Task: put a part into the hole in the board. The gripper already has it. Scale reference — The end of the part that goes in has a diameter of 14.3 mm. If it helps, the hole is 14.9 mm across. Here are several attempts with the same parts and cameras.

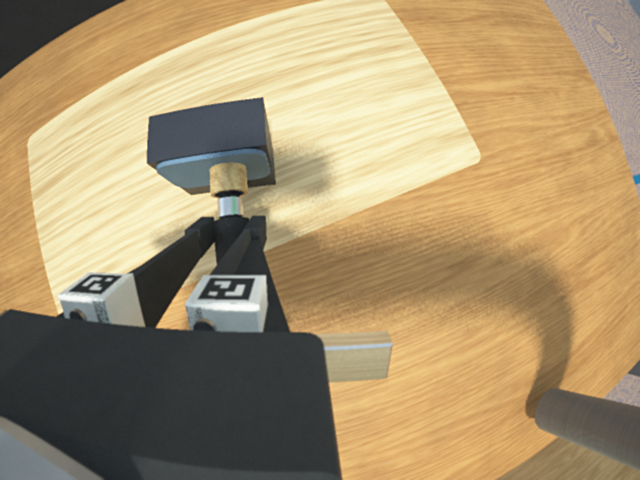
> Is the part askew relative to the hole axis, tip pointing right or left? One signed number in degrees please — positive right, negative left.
0
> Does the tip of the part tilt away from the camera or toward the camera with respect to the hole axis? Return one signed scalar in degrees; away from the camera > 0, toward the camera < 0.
0
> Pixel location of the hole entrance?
(229, 194)
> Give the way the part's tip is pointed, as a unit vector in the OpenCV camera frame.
[-0.12, -0.99, 0.08]

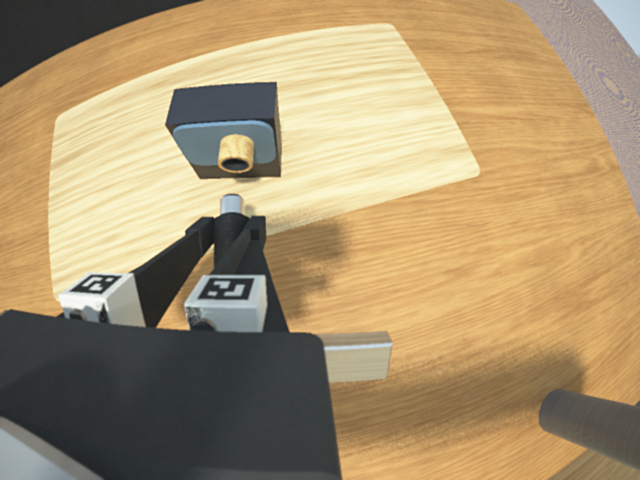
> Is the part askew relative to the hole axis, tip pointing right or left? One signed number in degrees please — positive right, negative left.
-3
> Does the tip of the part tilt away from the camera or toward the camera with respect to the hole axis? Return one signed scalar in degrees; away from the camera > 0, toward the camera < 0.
+1
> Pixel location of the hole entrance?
(235, 164)
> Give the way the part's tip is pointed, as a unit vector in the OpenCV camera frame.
[-0.09, -0.97, 0.24]

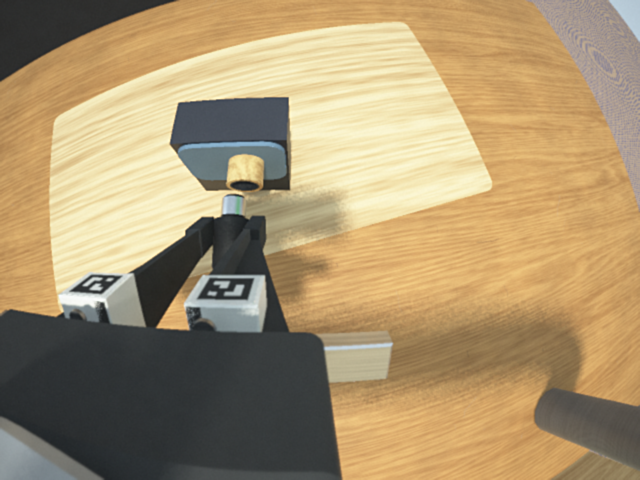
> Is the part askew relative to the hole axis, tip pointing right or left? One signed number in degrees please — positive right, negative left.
0
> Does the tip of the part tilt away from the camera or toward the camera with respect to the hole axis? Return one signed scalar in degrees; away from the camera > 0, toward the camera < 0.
-2
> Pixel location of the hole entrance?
(244, 186)
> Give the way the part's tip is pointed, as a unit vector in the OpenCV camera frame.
[0.01, -0.99, 0.16]

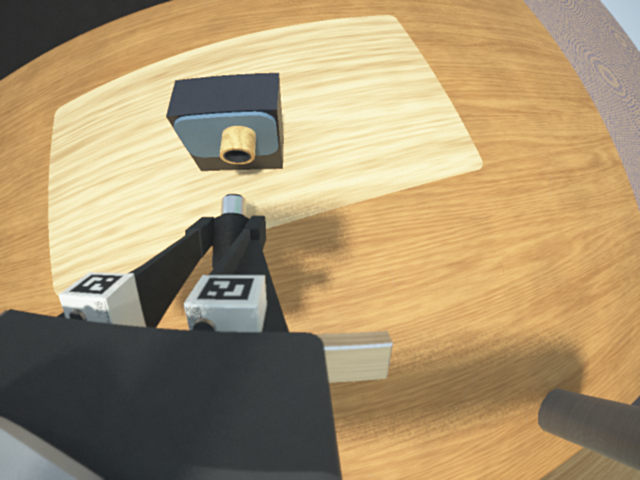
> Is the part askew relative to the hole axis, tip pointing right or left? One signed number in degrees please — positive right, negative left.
0
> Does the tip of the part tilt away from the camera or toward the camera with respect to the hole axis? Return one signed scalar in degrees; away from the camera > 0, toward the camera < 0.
0
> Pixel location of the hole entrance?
(237, 156)
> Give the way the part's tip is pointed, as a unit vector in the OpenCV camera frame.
[-0.02, -0.98, 0.22]

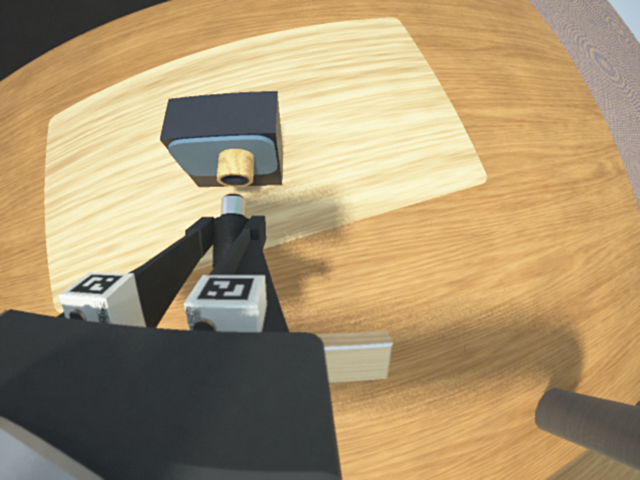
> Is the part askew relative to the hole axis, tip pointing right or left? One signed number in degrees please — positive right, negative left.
0
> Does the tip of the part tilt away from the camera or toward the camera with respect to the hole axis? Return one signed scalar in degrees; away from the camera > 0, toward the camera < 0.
0
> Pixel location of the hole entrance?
(234, 180)
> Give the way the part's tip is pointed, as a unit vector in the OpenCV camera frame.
[-0.02, -0.98, 0.19]

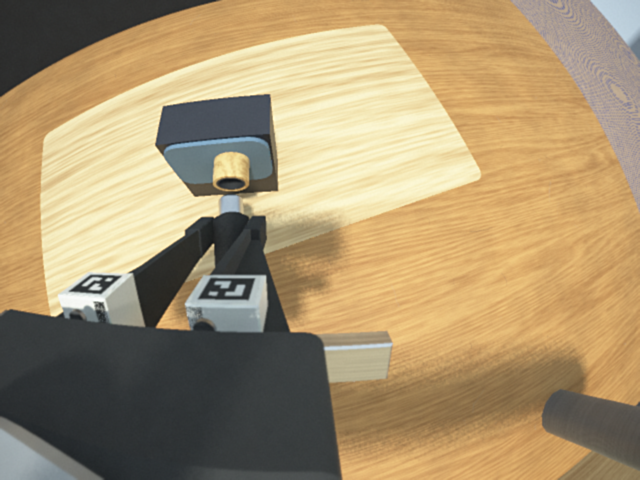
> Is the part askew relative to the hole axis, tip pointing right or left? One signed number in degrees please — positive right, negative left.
-3
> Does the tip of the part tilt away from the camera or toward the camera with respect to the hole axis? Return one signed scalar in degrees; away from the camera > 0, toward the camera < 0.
+3
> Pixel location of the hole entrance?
(230, 183)
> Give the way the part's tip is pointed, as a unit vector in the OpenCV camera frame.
[-0.14, -0.95, 0.28]

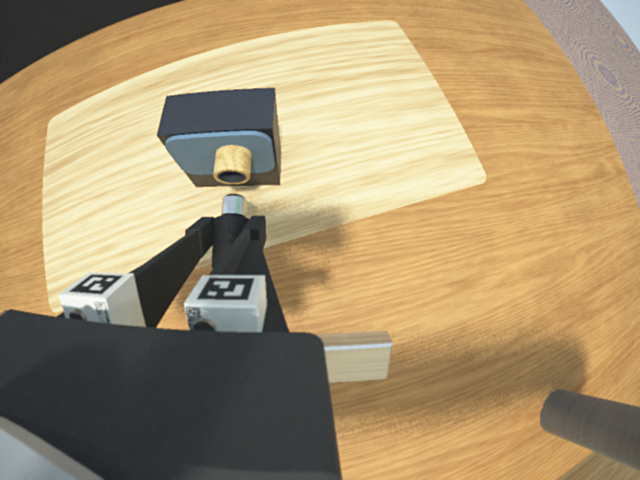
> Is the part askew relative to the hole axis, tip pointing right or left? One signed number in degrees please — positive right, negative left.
+1
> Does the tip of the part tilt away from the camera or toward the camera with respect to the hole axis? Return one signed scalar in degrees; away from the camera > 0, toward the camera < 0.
-1
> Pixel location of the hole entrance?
(231, 177)
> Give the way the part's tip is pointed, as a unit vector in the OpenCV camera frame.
[0.00, -0.98, 0.20]

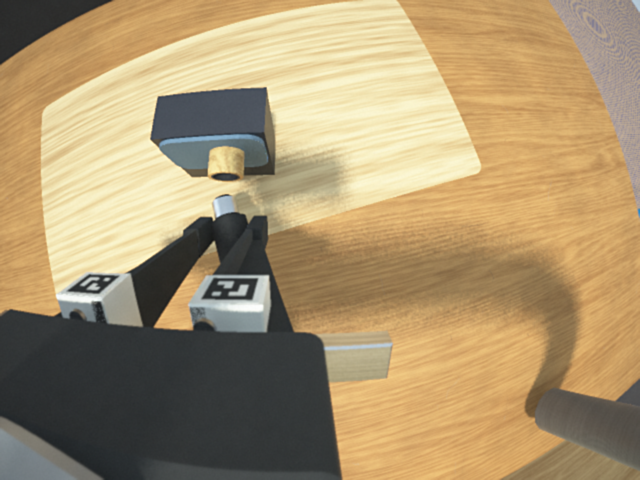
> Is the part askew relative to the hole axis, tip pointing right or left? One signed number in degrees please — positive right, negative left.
-15
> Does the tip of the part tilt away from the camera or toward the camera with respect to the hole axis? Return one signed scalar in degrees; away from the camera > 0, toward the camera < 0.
+9
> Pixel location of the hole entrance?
(225, 177)
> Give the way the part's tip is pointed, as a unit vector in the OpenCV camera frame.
[-0.31, -0.94, 0.16]
